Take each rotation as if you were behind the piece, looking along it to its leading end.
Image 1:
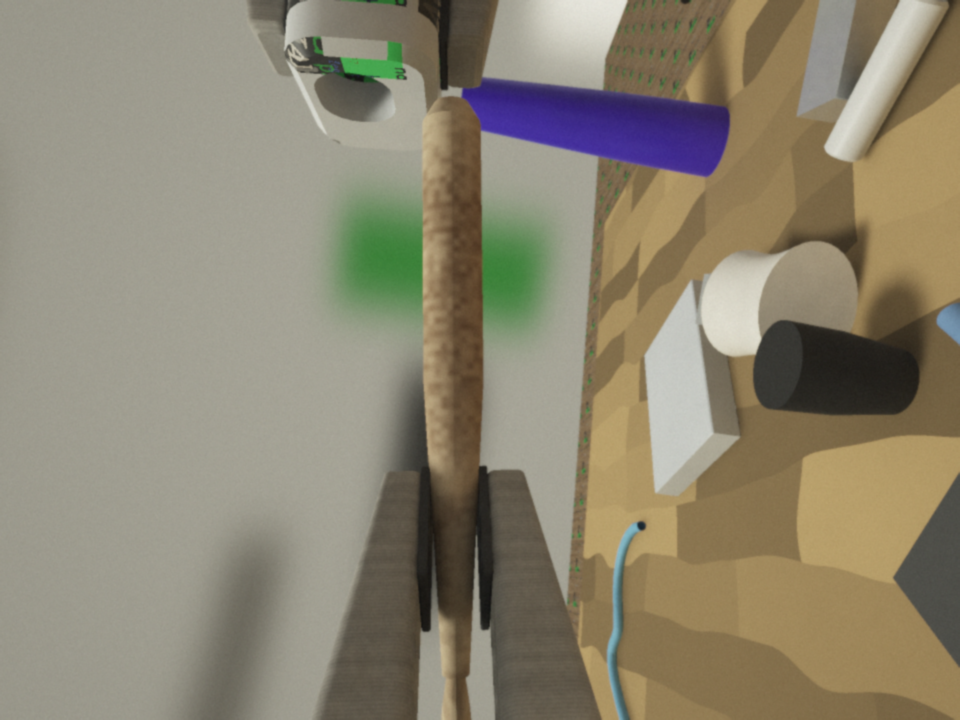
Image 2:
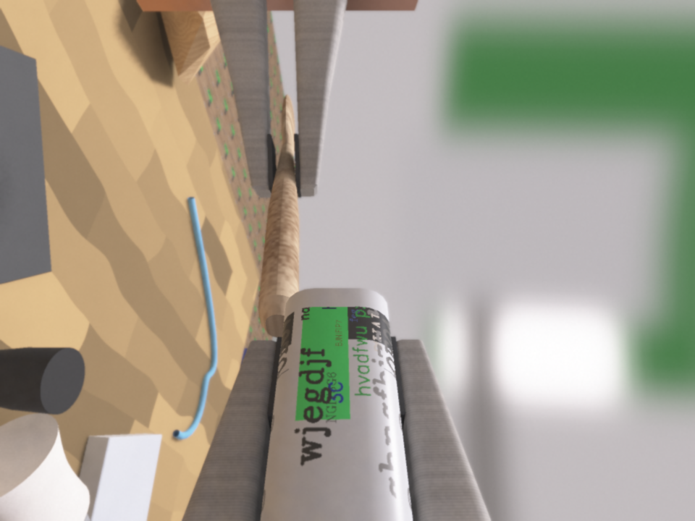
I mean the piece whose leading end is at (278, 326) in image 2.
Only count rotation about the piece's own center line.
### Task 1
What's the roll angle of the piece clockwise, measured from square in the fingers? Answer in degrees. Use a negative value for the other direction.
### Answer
0
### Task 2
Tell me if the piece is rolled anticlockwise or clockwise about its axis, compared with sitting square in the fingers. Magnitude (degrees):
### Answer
0 degrees
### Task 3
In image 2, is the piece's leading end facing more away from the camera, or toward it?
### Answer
toward
